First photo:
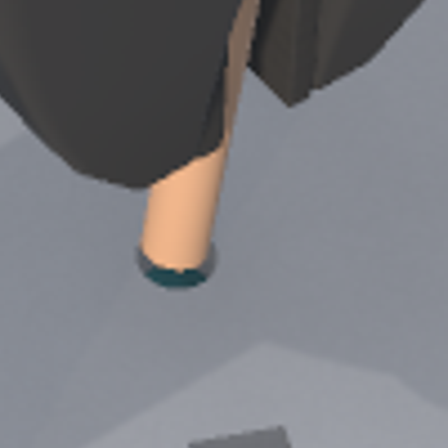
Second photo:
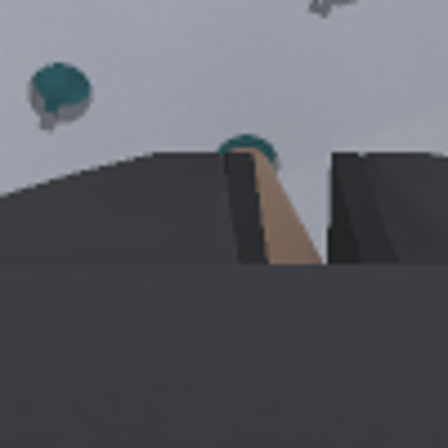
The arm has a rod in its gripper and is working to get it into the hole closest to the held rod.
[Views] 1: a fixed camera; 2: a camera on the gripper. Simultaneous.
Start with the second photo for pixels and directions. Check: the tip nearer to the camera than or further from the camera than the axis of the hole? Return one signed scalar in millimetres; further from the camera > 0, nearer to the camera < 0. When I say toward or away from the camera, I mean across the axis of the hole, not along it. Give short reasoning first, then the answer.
The second photo: tip at (243, 174), hole at (245, 166)
The first photo: tip at (175, 244), hole at (176, 256)
Let g be the gap along the axis, d the offset away from the second photo's camera, and s the offset to the right in the second photo
s ≈ -0.3 mm
In the second photo it looks 0.7 mm out along the axis: 0.38 g + 0.92 d = 0.7
In the first photo it looks 0.9 mm out along the axis: 0.62 g - 0.53 d + 0.58 s = 0.9
Solving: g = 1.8 mm, d = 0.0 mm
So: 0.0
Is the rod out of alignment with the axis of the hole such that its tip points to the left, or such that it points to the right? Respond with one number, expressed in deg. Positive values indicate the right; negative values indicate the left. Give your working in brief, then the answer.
Tip at (243, 174)
10 mm back along its center line: (264, 217)
If it were straight, that would be at (248, 218)
The difference has a component of 15.5 px to the right
At about 11.56 px/mm, that's 15.5 / 11.56 = 1.3 mm
Its back end leans asin(1.3 / 10) = 7° that way, so its tip points to the left
So: -7
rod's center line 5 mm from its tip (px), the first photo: (183, 200)
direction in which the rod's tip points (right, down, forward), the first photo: [-0.08, 0.79, 0.61]
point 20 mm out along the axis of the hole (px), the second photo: (257, 259)
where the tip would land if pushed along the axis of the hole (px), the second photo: (242, 167)
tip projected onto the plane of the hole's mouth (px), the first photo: (174, 258)
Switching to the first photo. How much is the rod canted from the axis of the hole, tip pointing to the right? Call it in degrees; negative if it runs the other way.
-6
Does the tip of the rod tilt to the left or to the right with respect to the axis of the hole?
left
